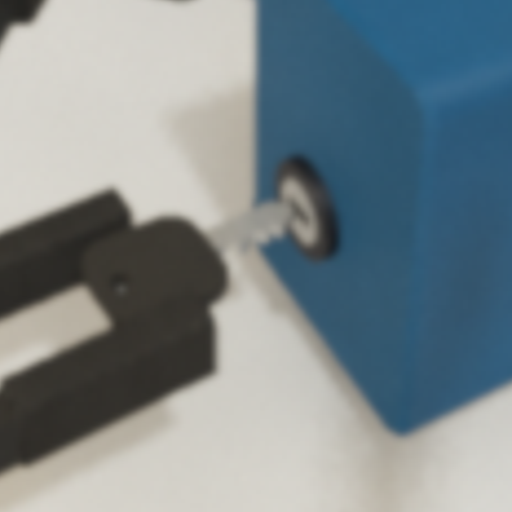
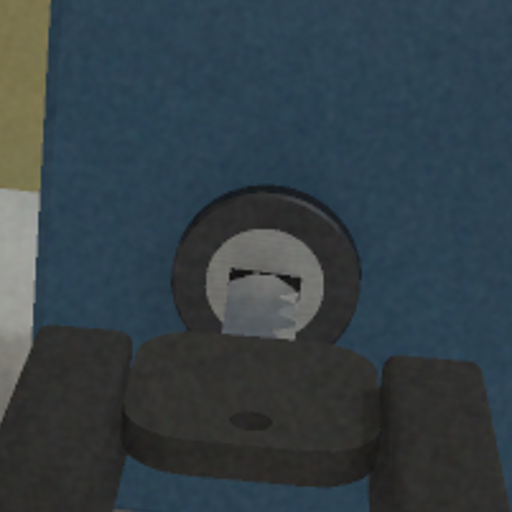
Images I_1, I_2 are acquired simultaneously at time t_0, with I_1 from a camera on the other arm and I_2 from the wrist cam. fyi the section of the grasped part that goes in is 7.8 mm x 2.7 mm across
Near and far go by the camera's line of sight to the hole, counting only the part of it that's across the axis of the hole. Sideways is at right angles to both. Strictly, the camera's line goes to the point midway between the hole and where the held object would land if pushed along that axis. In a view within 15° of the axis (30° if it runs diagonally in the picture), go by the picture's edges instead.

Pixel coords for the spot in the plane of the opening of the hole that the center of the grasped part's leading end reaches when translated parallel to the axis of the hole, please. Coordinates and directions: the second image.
(264, 280)
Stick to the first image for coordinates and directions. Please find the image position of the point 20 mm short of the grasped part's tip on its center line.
(205, 250)
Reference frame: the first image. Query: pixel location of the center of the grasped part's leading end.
(291, 212)
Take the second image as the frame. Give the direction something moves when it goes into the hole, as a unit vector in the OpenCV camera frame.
[0.16, -0.47, 0.87]
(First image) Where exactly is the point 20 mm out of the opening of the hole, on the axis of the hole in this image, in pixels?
(211, 246)
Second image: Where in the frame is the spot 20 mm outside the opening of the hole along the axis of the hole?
(248, 354)
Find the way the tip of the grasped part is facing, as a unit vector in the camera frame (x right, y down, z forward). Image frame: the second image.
[0.11, -0.48, 0.87]
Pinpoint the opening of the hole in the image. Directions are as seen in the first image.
(299, 211)
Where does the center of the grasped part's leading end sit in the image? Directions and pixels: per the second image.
(263, 285)
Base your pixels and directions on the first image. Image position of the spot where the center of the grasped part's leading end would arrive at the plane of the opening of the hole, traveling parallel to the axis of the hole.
(299, 209)
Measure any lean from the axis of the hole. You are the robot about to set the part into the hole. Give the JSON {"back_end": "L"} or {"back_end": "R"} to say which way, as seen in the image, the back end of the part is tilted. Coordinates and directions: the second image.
{"back_end": "R"}
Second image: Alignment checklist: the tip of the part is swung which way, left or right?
left
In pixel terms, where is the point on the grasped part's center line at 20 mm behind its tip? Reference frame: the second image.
(256, 357)
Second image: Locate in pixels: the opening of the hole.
(264, 285)
